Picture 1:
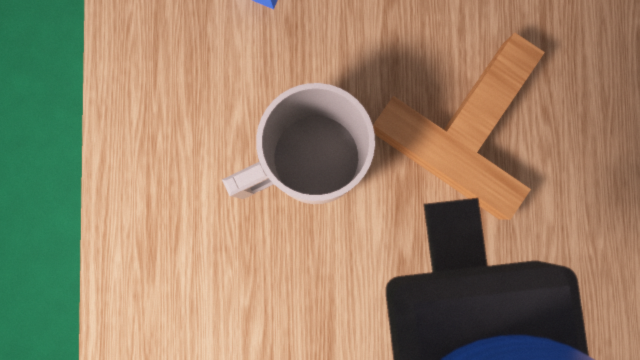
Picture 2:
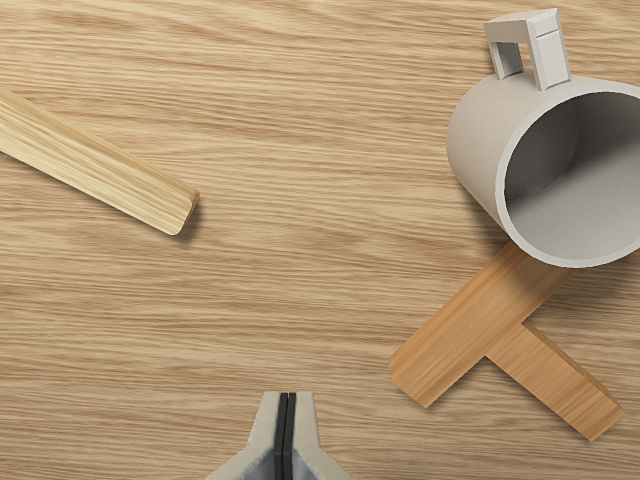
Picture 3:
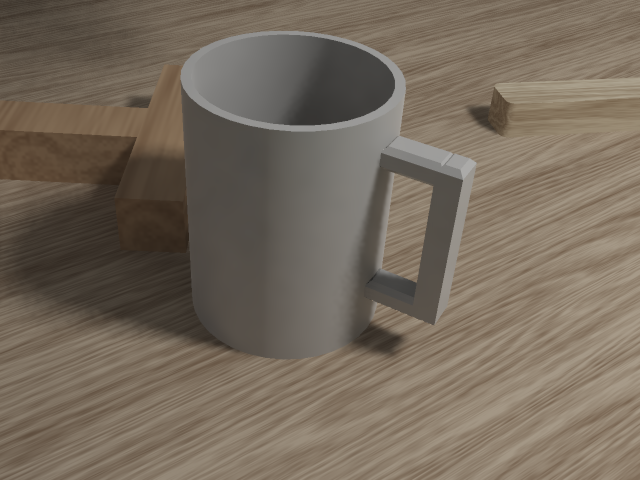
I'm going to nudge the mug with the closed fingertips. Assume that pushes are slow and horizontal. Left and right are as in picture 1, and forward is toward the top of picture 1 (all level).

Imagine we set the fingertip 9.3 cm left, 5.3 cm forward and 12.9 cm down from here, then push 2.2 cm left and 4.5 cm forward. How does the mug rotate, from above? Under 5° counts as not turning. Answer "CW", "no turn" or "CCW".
CW
